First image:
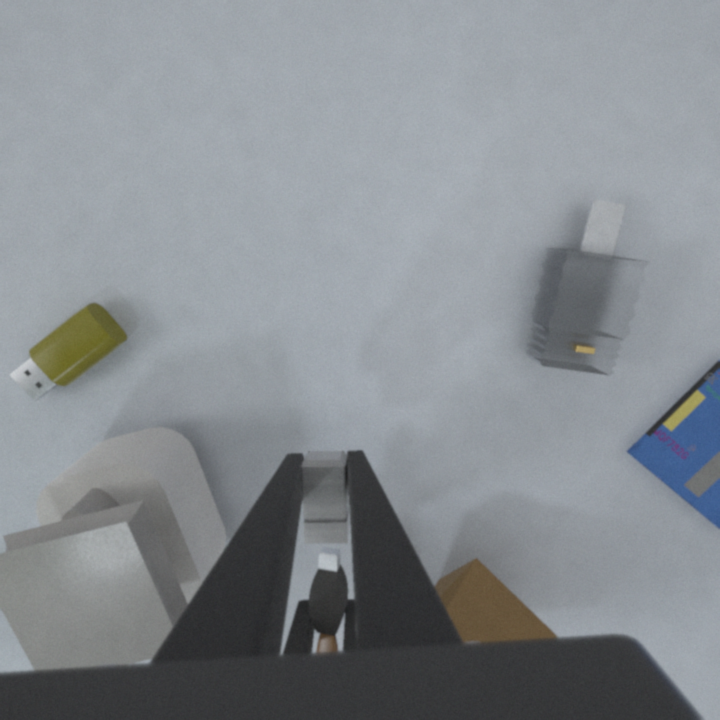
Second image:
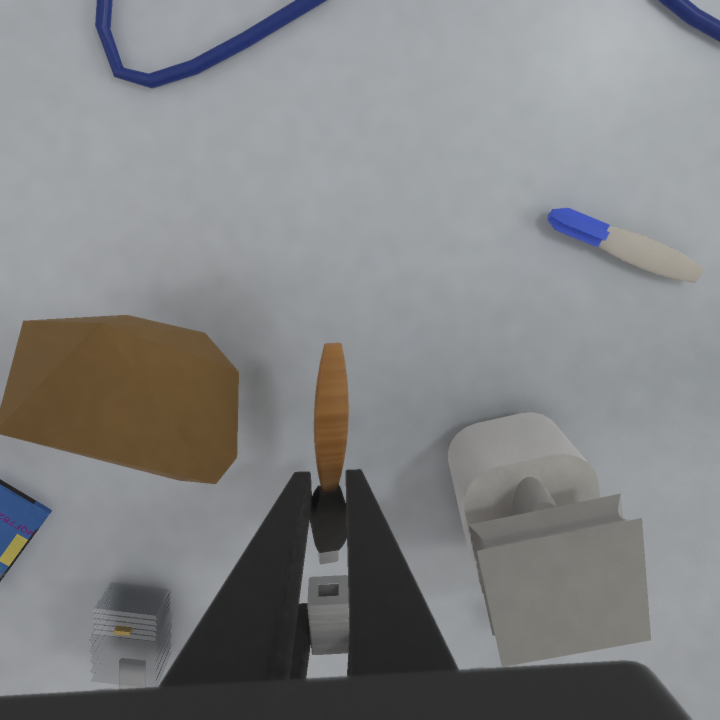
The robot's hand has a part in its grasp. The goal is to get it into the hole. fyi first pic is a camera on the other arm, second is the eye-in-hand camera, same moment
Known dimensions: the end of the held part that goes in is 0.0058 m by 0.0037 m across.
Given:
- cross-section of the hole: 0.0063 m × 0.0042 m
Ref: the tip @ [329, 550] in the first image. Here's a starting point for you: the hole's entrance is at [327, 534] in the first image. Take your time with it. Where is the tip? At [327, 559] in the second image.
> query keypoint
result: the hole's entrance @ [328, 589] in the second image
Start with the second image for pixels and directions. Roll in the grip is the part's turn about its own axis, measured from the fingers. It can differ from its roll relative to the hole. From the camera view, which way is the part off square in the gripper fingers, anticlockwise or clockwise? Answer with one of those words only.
anticlockwise
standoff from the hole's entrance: 7.8 mm
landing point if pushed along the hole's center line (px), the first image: [328, 526]
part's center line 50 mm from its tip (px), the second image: [331, 417]
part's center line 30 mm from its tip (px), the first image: [327, 639]
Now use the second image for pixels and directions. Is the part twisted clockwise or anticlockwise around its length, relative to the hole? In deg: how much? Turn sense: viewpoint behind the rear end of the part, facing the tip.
anticlockwise, 11 degrees
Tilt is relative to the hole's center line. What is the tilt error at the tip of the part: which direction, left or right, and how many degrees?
Left, 4°
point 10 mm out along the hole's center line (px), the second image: [326, 566]
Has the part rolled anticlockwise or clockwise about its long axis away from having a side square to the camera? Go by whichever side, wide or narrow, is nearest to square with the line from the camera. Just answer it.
anticlockwise
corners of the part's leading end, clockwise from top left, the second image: [318, 556], [334, 553], [336, 561], [320, 564]
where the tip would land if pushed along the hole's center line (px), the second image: [328, 577]
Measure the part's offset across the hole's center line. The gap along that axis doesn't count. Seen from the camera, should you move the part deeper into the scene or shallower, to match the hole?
Shallower
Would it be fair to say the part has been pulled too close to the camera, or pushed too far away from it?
pushed
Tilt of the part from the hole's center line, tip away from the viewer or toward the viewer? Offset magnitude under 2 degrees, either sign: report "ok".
ok
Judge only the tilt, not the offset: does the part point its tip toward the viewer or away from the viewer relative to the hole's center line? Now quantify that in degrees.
0 degrees
